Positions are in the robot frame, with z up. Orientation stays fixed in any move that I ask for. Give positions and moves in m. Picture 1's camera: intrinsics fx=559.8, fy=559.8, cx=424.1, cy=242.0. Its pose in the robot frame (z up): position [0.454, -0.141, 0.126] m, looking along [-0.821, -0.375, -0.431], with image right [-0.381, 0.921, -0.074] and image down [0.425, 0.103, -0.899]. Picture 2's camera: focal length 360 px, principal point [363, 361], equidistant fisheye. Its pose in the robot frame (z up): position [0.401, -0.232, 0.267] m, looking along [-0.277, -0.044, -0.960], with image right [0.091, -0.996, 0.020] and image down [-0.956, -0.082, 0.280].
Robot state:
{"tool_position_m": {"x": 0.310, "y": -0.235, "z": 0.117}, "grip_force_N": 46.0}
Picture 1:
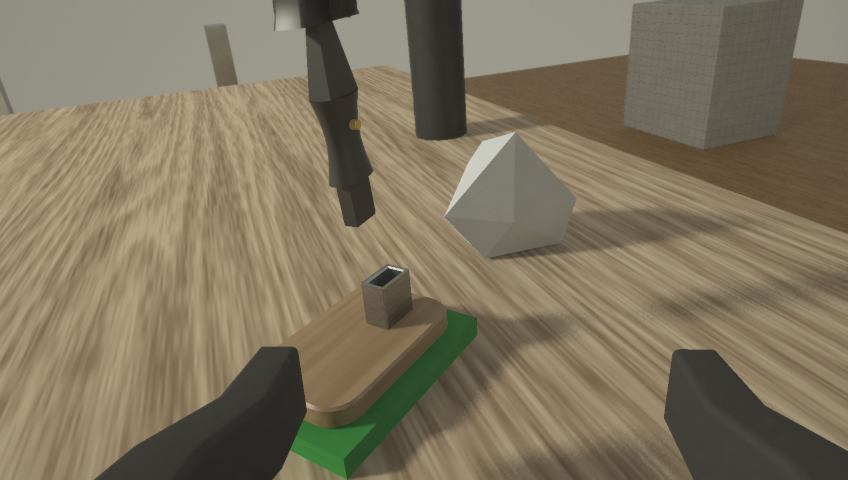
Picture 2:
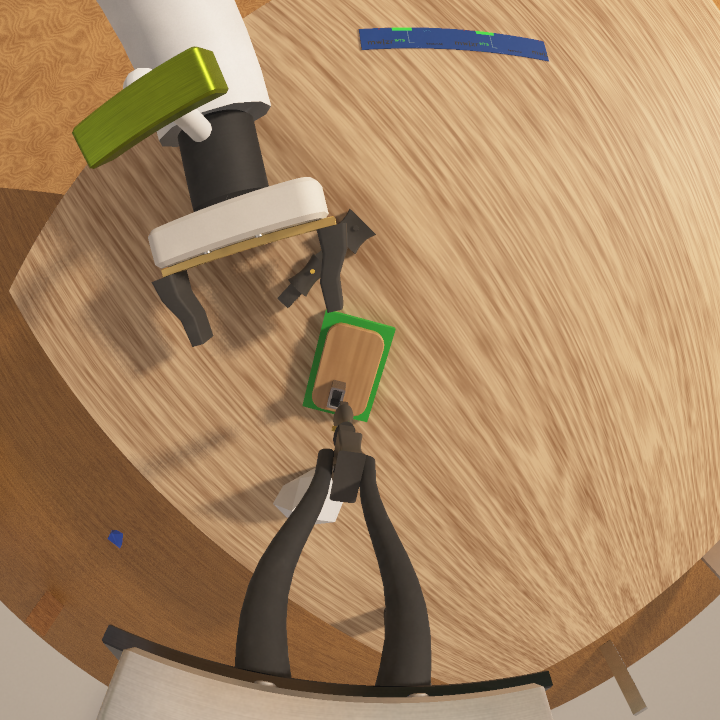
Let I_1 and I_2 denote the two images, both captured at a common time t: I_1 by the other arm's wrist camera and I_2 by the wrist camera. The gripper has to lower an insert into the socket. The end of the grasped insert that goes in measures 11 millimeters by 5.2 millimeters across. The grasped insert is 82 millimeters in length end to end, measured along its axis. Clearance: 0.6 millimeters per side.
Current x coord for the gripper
0.310 m
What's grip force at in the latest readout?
46.0 N
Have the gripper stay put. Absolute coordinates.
{"x": 0.310, "y": -0.235, "z": 0.117}
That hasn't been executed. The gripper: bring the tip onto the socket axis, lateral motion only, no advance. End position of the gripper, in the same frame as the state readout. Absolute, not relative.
{"x": 0.307, "y": -0.230, "z": 0.117}
